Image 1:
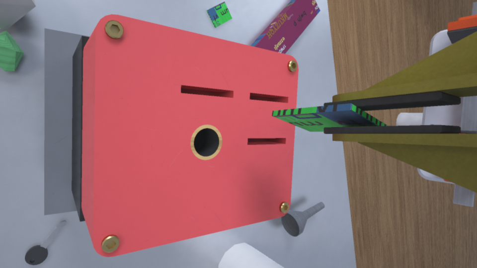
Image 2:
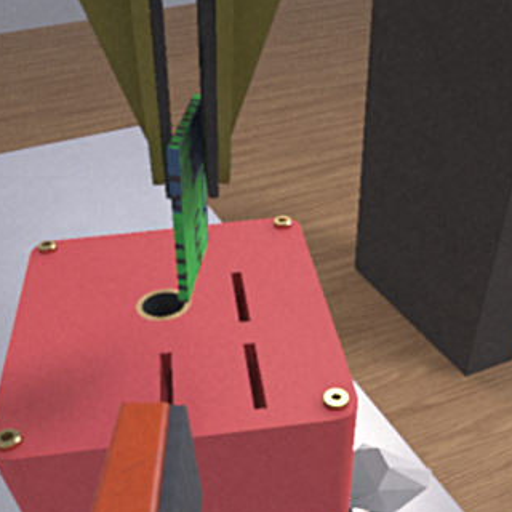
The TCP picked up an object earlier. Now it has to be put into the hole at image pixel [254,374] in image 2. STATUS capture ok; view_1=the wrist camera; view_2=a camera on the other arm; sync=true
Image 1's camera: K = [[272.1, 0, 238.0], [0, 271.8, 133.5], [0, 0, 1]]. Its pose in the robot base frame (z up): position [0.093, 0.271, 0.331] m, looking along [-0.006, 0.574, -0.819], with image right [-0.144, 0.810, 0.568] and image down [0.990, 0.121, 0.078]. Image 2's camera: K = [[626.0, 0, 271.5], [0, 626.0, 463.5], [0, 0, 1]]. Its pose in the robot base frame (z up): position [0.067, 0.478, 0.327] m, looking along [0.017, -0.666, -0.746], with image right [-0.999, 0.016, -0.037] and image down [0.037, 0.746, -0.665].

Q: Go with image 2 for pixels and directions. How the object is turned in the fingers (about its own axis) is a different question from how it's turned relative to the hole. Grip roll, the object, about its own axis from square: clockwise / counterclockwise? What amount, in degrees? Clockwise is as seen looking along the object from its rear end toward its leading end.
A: clockwise, 14°
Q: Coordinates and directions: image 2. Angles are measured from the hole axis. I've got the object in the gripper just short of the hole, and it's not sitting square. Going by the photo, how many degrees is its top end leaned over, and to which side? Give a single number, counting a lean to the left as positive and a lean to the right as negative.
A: -5°
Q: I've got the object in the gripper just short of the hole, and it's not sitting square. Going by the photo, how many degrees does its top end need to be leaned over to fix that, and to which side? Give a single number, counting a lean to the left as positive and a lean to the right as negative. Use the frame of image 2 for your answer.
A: 5°
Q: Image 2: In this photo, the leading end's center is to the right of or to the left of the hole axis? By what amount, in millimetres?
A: left, 11.2 mm
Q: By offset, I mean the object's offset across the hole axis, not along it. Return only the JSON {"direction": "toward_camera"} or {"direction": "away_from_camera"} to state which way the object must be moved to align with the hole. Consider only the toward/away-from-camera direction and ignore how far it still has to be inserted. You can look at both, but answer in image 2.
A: {"direction": "toward_camera"}
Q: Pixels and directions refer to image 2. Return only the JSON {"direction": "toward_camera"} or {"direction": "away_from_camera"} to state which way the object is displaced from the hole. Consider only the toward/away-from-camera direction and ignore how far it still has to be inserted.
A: {"direction": "away_from_camera"}
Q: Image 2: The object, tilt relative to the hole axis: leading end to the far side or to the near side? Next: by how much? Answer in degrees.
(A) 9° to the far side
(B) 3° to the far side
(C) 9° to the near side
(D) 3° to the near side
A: B
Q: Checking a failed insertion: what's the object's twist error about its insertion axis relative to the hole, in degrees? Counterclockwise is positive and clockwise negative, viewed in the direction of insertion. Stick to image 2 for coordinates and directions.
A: -14°
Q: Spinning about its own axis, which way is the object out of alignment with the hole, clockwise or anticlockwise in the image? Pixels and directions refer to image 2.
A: It's out clockwise.
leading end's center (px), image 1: (292, 121)
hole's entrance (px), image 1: (270, 98)
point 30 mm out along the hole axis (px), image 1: (319, 95)
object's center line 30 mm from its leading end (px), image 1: (364, 118)
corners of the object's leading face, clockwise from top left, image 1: (272, 110), (310, 127), (309, 131), (271, 116)
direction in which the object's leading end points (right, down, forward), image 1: [-0.62, 0.00, 0.79]
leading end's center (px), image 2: (194, 270)
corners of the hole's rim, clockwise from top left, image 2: (242, 343), (255, 342), (267, 408), (253, 409)
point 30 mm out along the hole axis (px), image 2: (246, 263)
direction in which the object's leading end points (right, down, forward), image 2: [-0.05, 0.63, 0.78]
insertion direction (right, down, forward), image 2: [0.04, 0.67, 0.75]
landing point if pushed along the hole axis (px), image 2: (207, 357)
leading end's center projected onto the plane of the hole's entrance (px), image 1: (254, 119)
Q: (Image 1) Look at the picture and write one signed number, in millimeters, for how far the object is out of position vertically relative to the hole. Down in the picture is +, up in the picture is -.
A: +10.5 mm
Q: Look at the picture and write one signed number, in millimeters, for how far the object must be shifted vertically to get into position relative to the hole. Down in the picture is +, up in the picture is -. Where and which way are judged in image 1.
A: -10.5 mm
